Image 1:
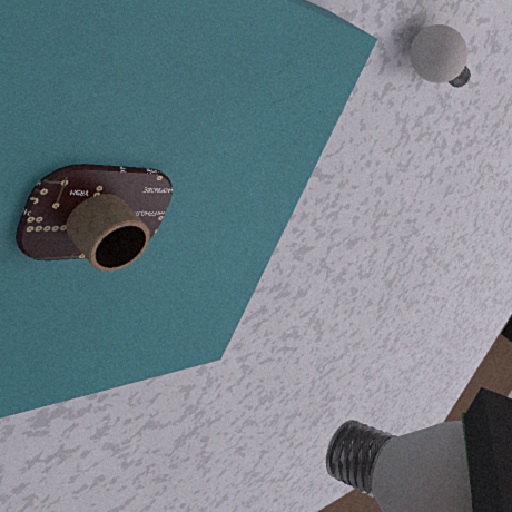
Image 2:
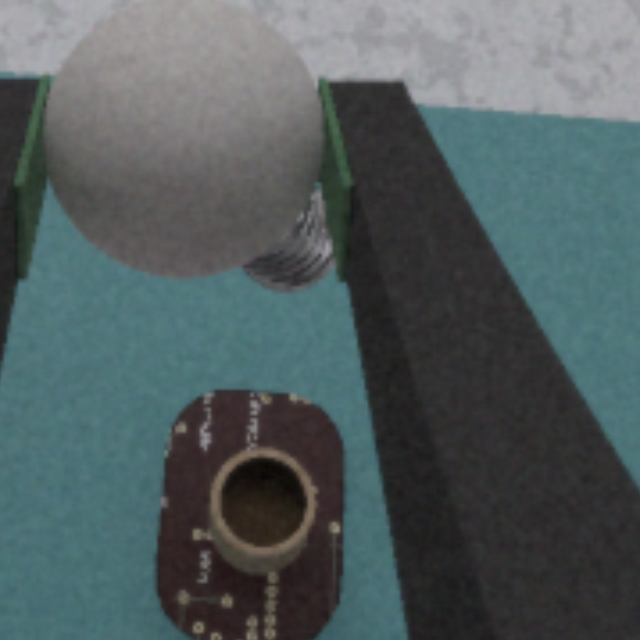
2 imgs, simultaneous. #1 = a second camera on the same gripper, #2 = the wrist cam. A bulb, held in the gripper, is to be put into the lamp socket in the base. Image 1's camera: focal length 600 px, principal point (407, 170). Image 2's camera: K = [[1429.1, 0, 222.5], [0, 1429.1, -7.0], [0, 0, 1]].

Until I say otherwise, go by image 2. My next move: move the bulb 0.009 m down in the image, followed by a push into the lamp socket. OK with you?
No. Tilt the bulb's back end 26 degrees right, pivoting on its leading end. Then make that move, and slide it straight in.
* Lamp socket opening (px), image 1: (121, 246)
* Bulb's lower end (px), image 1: (343, 447)
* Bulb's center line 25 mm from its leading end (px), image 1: (447, 493)
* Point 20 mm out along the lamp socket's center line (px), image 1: (161, 294)
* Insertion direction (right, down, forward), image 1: [-0.72, -0.51, 0.48]
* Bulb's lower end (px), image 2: (293, 242)
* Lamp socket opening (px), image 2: (263, 501)
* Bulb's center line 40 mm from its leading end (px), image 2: (119, 72)
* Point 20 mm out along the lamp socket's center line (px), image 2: (270, 466)
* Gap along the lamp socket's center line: 0.076 m
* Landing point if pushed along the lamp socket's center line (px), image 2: (259, 436)
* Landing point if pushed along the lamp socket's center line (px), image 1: (155, 241)

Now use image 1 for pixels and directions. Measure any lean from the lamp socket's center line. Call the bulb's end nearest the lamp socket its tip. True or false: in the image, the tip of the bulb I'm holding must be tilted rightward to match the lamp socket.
True

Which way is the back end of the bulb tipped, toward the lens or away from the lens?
Toward the lens
